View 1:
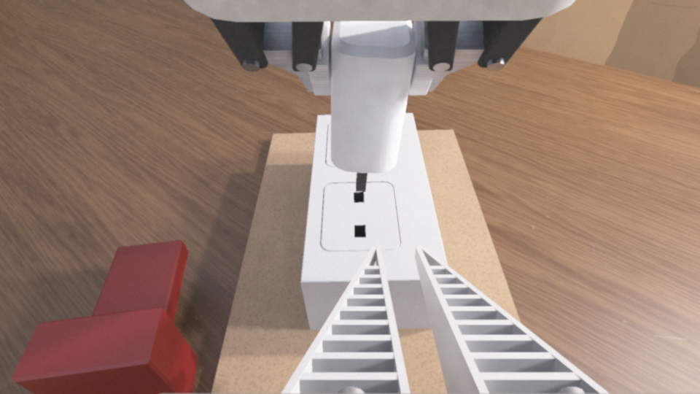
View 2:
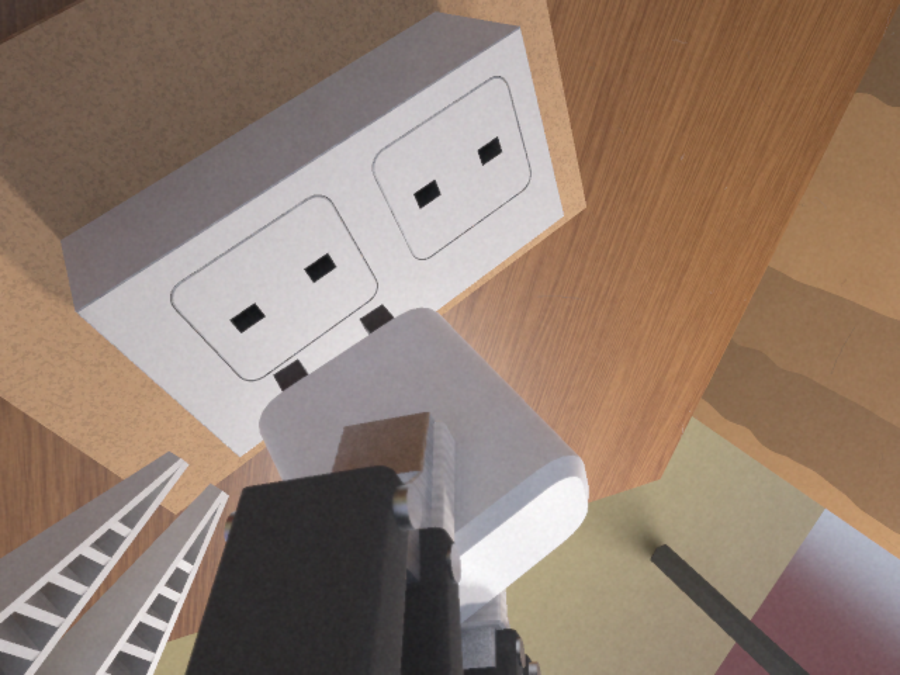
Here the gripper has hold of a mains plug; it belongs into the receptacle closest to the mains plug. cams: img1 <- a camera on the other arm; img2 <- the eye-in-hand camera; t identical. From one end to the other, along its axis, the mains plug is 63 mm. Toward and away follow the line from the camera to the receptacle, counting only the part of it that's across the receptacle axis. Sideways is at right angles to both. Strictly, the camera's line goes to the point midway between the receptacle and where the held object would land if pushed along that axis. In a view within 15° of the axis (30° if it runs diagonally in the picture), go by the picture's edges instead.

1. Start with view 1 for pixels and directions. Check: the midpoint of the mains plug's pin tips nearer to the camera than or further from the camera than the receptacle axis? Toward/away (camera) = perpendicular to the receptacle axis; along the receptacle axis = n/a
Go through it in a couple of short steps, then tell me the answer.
View 1: tip at [360, 168], receptacle at [359, 213]
View 2: tip at [331, 342], receptacle at [284, 292]
Let g be the gap along the axis, d the offset away from view 1's camera, and s the offset to the right in view 1
s ≈ 0.7 mm
In view 1 it looks 19.2 mm out along the axis: 0.68 g + 0.73 d = 19.2
In view 2 it looks 1.1 mm across the axis (right is positive): 1.0 d - 0.06 s = 1.1
Solving: g = 27.0 mm, d = 1.1 mm
So: further
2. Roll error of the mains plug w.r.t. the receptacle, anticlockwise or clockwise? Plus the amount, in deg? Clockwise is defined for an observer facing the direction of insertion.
clockwise, 2 degrees
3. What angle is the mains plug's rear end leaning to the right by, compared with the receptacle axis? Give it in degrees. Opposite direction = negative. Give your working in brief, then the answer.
Tip at [360, 168]
50 mm back along its center line: [370, 57]
If it were straight, that would be at [360, 54]
The difference has a component of 10.2 px to the right
At about 3.0 px/mm, that's 10.2 / 3.0 = 3.4 mm
Its rear end leans asin(3.4 / 50) = 4° that way, so its tip points to the left
So: 4
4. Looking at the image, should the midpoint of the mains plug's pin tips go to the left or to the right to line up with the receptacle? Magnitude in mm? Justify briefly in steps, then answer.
Tip at [360, 168], receptacle at [359, 213]
Gap along the axis ≈ 26.9 mm
Pushed straight in, it lands at [360, 211]
Its miss has a component of 1.4 px to the right
Scale that way ≈ 2.1 px/mm
Offset = 1.4 / 2.1 = 0.7 mm
So: left, 0.7 mm
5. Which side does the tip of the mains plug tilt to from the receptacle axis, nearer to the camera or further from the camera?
further
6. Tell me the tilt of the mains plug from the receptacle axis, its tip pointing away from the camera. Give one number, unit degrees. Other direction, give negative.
3
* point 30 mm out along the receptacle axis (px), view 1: [359, 164]
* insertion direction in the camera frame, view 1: [0.02, 0.72, 0.70]
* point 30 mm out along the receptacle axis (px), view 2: [331, 350]
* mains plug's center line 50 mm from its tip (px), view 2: [447, 507]
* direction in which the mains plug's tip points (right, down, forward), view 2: [-0.53, -0.55, 0.65]
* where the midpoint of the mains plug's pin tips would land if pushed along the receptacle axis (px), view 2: [289, 292]
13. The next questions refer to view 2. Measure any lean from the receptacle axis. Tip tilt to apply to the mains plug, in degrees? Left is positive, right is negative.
+3°
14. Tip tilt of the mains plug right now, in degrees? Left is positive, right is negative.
-3°
